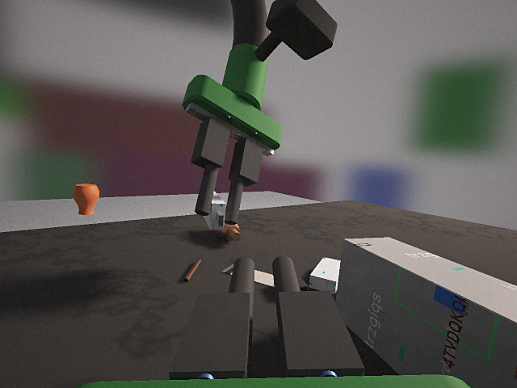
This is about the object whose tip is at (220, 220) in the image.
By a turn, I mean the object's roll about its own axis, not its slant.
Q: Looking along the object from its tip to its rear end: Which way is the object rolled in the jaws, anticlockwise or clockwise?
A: anticlockwise
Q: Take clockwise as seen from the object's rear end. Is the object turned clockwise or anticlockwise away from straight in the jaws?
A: clockwise
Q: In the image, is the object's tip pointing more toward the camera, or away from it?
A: toward
